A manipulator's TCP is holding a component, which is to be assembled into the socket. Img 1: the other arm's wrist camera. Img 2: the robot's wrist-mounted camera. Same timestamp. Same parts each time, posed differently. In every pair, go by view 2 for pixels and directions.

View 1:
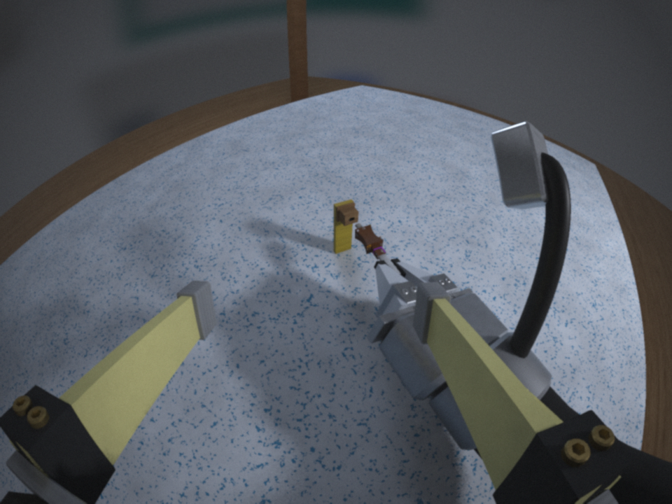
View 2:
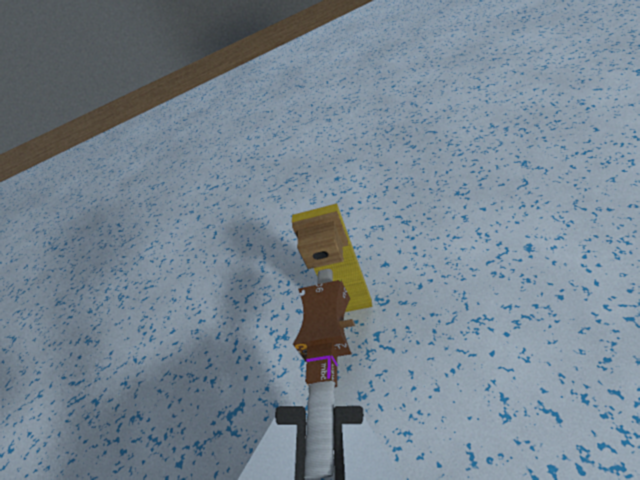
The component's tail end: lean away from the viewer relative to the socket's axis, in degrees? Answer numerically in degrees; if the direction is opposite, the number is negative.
1
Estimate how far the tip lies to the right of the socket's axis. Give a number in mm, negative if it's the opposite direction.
1.6
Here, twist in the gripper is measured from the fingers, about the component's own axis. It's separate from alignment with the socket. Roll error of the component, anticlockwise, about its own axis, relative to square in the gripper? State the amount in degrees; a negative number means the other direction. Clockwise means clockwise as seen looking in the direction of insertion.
20
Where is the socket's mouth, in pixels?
(320, 255)

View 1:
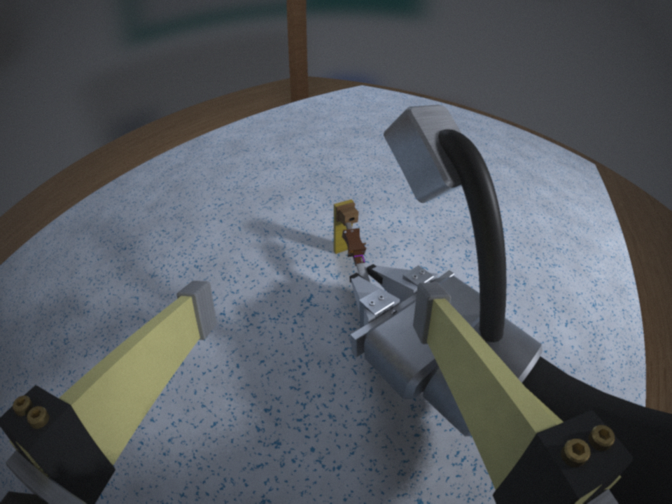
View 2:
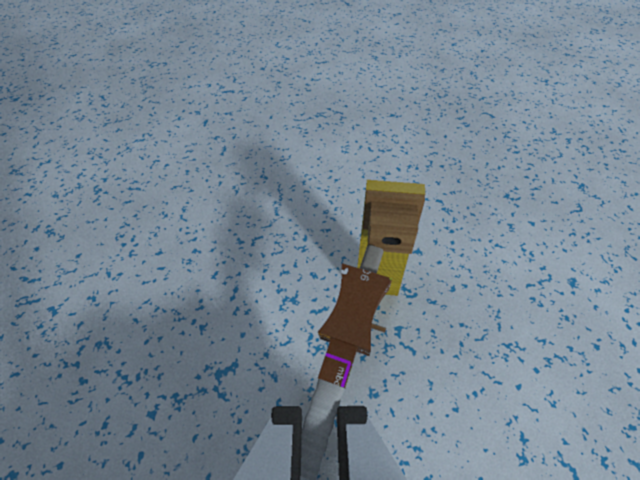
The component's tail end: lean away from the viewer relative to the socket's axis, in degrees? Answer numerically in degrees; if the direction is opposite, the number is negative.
14
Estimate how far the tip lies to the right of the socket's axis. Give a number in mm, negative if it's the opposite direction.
-5.1
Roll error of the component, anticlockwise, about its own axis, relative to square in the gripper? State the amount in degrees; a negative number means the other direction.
4
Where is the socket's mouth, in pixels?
(391, 241)

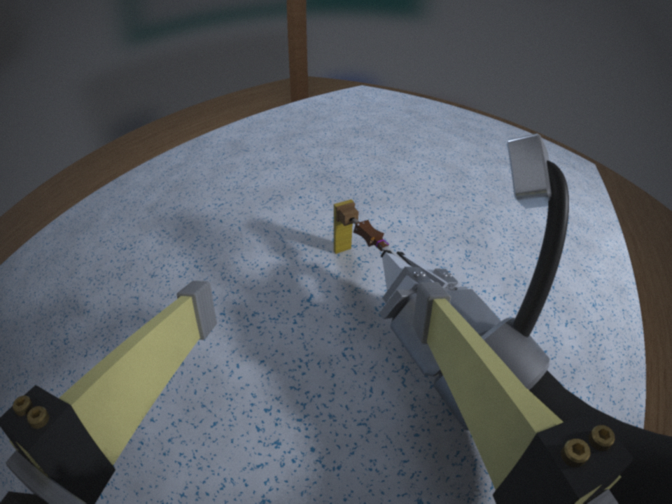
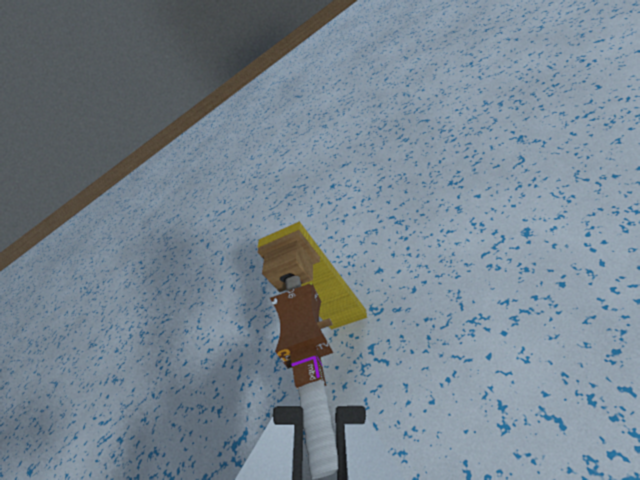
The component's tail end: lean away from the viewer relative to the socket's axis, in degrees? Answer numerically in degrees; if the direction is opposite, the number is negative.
-3
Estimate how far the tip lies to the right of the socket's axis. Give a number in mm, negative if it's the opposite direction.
2.0
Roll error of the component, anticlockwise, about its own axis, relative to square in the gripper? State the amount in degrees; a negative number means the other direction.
18
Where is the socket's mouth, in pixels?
(287, 277)

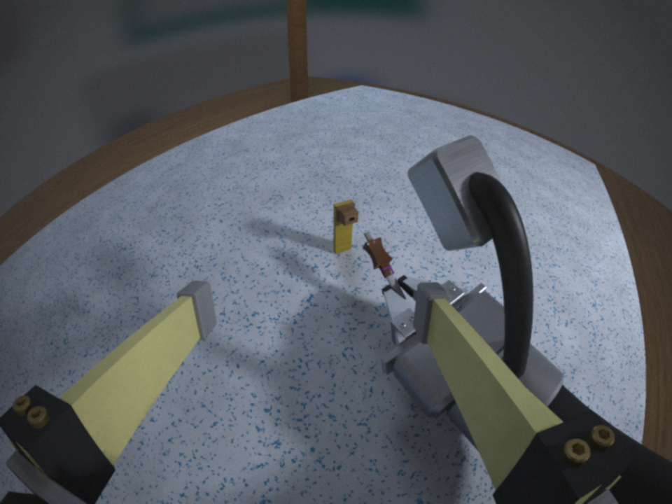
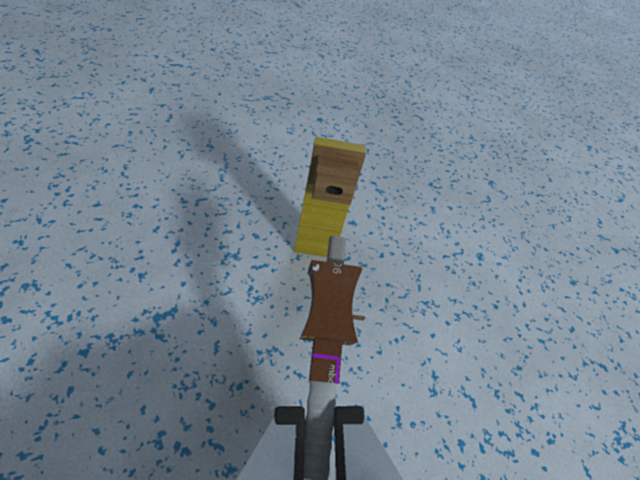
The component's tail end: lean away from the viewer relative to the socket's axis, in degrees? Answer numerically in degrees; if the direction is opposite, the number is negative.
21
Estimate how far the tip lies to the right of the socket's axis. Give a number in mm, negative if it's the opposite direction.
1.9
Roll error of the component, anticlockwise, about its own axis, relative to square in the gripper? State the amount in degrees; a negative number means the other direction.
-8
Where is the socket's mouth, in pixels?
(334, 190)

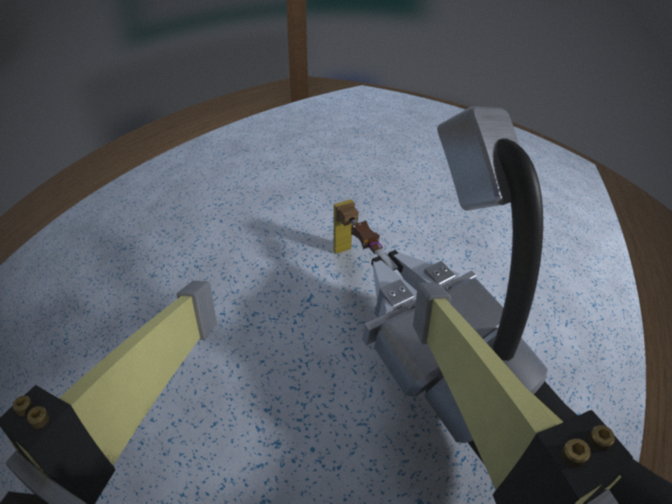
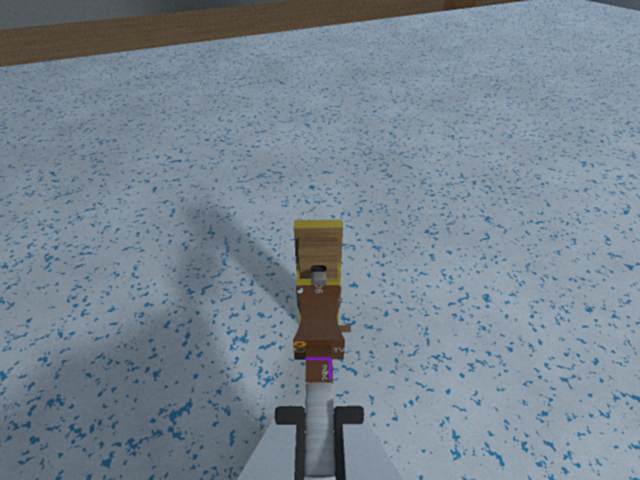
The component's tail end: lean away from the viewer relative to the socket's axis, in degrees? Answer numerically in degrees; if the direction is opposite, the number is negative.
0
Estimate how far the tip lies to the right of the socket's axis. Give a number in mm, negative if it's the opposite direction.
0.0
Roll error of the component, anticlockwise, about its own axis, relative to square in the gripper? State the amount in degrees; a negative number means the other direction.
0
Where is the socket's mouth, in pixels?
(318, 268)
